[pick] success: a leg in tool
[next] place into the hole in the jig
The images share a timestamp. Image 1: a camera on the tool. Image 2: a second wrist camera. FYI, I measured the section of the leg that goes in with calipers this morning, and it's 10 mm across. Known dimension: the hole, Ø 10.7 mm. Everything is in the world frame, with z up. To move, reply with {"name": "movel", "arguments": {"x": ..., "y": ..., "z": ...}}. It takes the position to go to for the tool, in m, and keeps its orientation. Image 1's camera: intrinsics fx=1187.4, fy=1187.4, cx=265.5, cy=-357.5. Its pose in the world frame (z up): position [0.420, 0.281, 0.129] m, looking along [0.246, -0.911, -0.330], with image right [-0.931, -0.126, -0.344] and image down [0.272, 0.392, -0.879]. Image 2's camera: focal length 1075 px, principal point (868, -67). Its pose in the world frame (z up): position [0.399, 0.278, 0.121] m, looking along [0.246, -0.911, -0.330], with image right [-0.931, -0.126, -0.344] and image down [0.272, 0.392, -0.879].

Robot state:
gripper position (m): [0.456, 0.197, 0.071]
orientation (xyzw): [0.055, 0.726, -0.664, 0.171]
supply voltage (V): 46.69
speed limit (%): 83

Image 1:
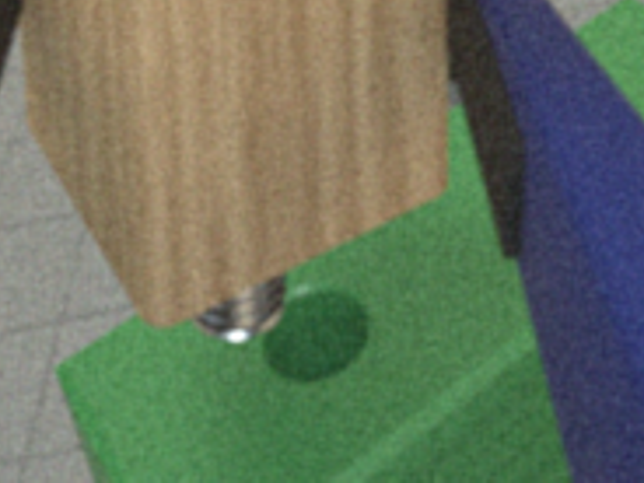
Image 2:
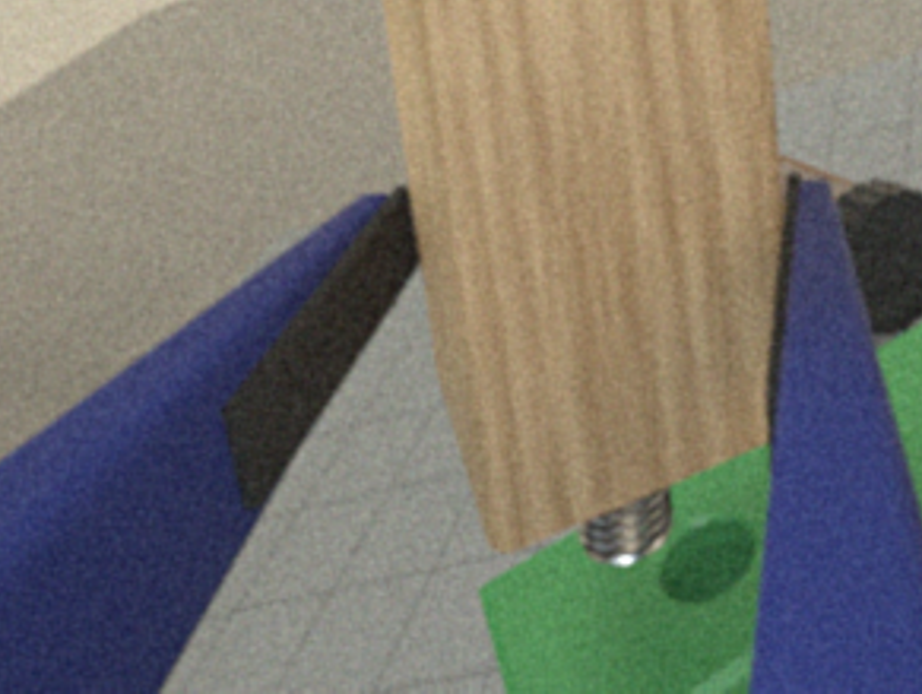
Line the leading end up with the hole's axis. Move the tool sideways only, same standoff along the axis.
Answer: {"name": "movel", "arguments": {"x": 0.451, "y": 0.193, "z": 0.070}}
